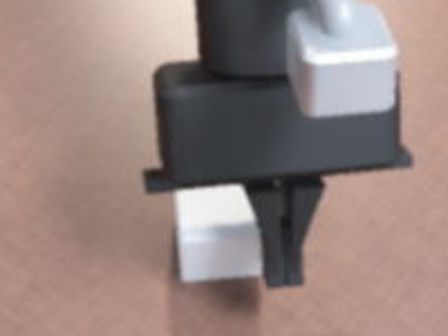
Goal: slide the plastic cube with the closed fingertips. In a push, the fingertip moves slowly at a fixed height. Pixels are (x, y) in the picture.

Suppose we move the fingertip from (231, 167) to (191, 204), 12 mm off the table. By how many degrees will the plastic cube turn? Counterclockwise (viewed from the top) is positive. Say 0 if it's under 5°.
18
